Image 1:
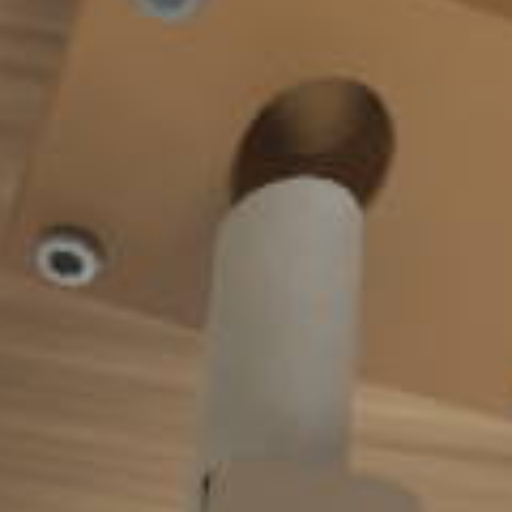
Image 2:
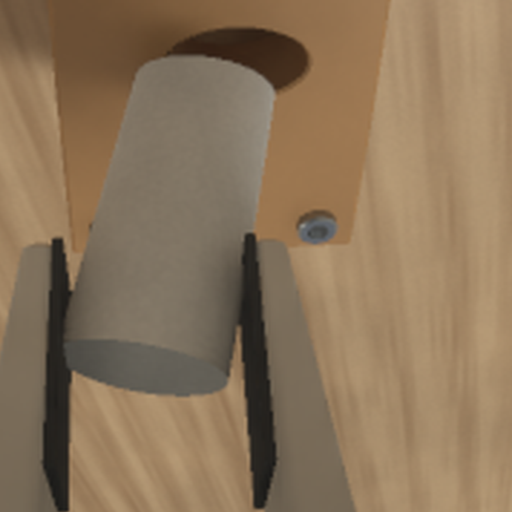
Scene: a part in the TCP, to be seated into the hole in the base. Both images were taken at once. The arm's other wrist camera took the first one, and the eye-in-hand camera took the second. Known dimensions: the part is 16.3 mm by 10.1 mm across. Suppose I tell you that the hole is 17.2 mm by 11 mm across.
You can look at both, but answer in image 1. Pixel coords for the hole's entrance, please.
(311, 165)
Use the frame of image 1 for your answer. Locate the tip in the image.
(288, 237)
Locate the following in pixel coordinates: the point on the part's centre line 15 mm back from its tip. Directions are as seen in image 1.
(273, 416)
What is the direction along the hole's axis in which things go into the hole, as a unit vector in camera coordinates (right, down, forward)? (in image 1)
[0.08, -0.59, 0.80]
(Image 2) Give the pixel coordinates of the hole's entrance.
(237, 65)
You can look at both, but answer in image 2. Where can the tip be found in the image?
(204, 87)
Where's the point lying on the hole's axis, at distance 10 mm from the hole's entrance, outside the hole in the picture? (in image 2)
(244, 123)
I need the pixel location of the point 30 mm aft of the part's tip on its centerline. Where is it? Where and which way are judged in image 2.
(154, 307)
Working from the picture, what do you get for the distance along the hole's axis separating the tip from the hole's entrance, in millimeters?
4 mm
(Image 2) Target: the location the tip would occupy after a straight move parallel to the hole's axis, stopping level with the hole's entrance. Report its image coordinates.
(202, 66)
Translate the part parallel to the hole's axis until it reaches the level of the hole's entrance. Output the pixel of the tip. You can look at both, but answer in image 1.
(292, 202)
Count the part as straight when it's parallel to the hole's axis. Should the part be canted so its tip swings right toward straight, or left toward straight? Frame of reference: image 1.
Right
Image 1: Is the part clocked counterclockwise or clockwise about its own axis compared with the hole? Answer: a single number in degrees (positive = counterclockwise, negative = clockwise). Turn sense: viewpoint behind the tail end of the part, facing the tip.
0
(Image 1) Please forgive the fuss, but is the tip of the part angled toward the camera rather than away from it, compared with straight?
Yes
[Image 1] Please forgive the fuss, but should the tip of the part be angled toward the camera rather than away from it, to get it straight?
No
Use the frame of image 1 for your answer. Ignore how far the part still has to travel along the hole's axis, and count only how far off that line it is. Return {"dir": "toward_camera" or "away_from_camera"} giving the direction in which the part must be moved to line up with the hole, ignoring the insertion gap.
{"dir": "toward_camera"}
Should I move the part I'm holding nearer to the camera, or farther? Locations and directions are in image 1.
I should move it nearer.
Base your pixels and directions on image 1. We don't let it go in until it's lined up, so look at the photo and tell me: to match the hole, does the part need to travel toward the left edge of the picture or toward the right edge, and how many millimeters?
Toward the right edge, 1 mm
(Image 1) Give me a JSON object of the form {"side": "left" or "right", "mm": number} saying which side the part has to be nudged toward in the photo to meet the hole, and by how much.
{"side": "right", "mm": 1}
